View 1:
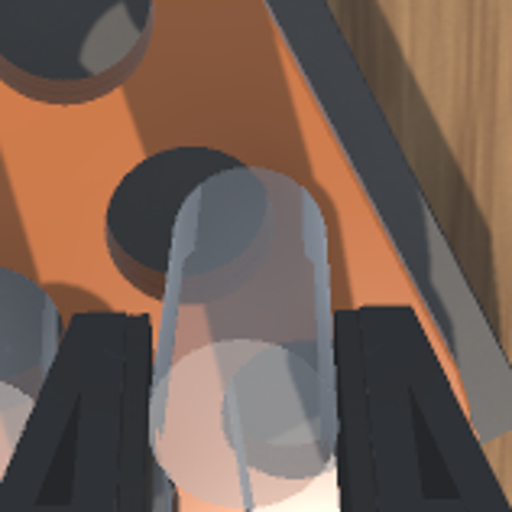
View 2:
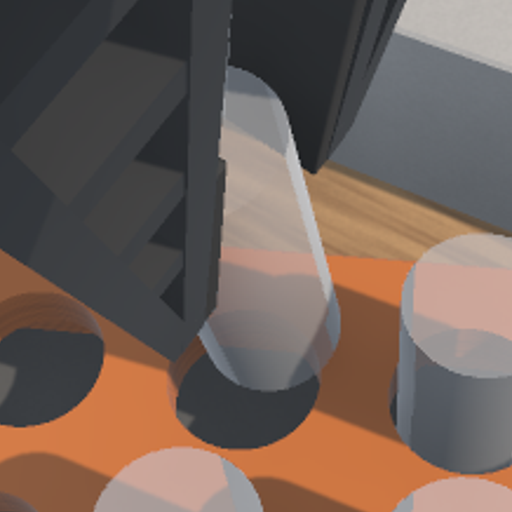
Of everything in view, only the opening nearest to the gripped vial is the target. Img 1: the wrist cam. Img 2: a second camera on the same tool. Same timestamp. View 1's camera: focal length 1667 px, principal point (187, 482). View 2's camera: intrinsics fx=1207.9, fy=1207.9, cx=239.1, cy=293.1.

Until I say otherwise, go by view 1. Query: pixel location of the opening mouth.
(189, 228)
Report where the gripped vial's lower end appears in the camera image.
(249, 237)
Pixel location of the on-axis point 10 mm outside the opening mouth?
(195, 268)
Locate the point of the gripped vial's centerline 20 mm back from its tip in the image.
(246, 317)
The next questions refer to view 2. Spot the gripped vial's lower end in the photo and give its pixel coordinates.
(273, 329)
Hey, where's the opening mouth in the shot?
(243, 377)
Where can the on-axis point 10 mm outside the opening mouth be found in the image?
(234, 339)
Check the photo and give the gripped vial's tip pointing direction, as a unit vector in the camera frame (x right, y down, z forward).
[0.18, 0.42, 0.89]
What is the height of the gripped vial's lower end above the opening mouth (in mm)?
2.6 mm
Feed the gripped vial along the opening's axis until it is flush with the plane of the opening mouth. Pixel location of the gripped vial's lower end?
(275, 339)
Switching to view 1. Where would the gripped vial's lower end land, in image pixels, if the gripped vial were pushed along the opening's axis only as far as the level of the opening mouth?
(247, 227)
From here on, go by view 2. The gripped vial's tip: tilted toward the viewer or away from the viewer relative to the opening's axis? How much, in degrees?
Away, 2.9°
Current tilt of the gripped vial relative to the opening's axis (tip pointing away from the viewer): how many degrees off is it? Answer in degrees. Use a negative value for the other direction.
2.9
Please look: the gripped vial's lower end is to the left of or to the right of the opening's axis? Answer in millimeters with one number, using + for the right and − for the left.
4.6
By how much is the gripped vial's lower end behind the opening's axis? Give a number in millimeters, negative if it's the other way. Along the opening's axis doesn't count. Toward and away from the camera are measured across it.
4.2
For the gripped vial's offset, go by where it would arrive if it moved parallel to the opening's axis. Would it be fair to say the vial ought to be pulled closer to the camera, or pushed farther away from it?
pulled
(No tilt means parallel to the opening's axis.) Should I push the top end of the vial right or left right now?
Right
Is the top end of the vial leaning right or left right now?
Left
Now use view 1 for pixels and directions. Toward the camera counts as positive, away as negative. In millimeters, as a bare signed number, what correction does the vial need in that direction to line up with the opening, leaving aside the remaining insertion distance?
1.2
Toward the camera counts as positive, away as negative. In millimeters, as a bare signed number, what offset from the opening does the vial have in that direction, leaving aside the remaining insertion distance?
-1.2
